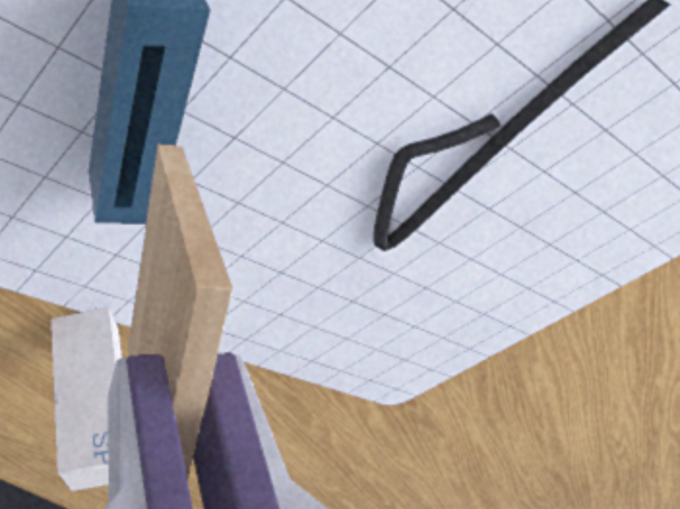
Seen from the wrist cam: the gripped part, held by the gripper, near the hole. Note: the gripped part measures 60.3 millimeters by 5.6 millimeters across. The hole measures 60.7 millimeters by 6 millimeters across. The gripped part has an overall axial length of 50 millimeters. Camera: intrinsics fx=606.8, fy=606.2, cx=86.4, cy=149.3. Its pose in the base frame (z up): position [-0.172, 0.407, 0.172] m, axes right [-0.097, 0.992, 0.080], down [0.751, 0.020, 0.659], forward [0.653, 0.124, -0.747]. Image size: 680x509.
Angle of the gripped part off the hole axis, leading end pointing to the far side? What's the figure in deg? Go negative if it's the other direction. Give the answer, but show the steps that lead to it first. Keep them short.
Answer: If it were straight, the gripped part would be seen about 52° from end-on
It's seen about 36° from end-on
Its rear end leans 52 - 36 = 16° to the near side, so its leading end points to the far side
So: 16

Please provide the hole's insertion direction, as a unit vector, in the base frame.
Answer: [0.00, 0.00, -1.00]

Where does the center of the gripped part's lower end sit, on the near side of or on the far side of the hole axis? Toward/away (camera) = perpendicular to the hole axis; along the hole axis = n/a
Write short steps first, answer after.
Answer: Leading end at [152, 255], hole at [136, 135]
Gap along the axis ≈ 39.4 mm
Pushed straight in, it lands at [131, 149]
Its miss has a component of 12.4 px to the far side
Scale that way ≈ 2.55 px/mm
Offset = 12.4 / 2.55 = 4.9 mm
So: Far side

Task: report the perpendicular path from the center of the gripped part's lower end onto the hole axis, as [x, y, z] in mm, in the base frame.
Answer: [-5.4, 0.9, 0.0]

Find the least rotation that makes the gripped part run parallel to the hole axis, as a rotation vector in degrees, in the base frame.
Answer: [-5, 15, 0]

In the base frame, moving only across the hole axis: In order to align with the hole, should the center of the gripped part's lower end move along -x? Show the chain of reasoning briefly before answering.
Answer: Move right ≈ 2.5 mm, along [-0.30, 0.95, 0.00]
Move to the far side ≈ -4.9 mm, along [0.95, 0.30, 0.00]
x: 2.5 × -0.3 + -4.9 × 0.95 = -5.4 mm
So: Yes

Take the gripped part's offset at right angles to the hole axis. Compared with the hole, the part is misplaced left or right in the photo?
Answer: Left

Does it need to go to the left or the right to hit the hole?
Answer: right

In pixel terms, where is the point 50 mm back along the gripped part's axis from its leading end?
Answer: [183, 425]

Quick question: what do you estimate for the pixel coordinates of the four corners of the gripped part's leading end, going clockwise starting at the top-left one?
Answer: [157, 144], [182, 145], [148, 348], [127, 346]

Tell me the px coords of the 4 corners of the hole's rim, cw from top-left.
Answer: [143, 45], [165, 46], [131, 207], [113, 207]

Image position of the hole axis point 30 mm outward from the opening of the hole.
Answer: [153, 211]

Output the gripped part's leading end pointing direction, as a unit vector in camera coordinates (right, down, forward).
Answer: [-0.01, -0.43, 0.90]

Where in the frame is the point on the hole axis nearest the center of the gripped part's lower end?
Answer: [159, 240]

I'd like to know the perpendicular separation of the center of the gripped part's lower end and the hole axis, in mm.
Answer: 5.5 mm
